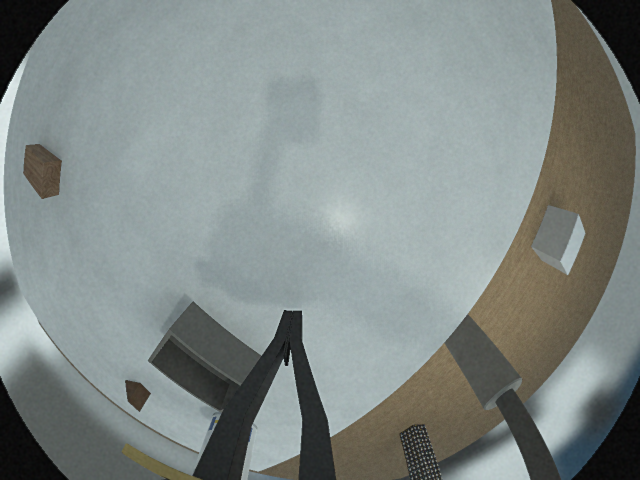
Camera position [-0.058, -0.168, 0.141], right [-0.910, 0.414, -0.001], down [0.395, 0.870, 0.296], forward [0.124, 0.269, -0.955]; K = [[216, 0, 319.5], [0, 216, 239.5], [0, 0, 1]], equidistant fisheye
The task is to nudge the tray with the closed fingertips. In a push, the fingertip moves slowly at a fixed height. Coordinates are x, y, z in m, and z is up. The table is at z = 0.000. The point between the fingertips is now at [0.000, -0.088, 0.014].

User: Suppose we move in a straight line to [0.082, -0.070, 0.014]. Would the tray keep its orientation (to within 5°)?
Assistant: Yes

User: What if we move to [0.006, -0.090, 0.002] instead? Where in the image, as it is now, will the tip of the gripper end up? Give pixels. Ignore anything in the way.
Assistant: [286, 307]
